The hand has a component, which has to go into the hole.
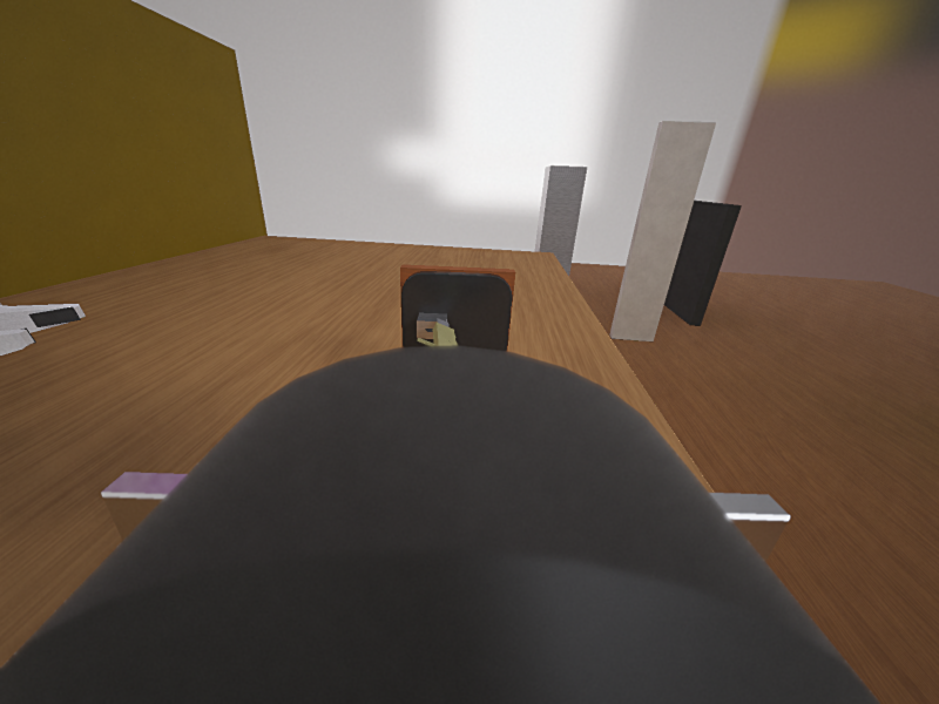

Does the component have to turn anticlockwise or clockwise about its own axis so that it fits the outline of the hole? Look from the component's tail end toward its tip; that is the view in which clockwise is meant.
Anticlockwise
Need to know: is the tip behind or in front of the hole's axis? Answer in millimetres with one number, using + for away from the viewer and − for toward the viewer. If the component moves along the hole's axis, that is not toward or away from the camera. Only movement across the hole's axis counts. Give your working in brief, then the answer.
Tip at [442, 321], hole at [431, 330]
Gap along the axis ≈ 0.5 mm
Pushed straight in, it lands at [442, 321]
Its miss has a component of 11.0 px toward the viewer
Scale that way ≈ 1.83 px/mm
Offset = 11.0 / 1.83 = 6.0 mm
Answer: -6.0
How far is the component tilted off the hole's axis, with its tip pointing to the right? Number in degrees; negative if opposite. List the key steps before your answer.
Tip at [442, 321]
20 mm back along its center line: [444, 337]
If it were straight, that would be at [440, 337]
The difference has a component of 4.2 px to the right
At about 2.2 px/mm, that's 4.2 / 2.2 = 1.9 mm
Its tail end leans asin(1.9 / 20) = 5° that way, so its tip points to the left
Answer: -5
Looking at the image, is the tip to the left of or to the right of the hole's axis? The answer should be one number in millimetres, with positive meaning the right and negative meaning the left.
4.5
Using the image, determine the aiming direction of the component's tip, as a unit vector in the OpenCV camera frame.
[-0.09, -0.42, 0.90]
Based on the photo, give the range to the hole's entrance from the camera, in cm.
18.8 cm
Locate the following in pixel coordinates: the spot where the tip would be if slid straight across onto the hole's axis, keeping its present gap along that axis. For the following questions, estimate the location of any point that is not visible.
[431, 330]
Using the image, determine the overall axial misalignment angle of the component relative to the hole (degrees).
6°
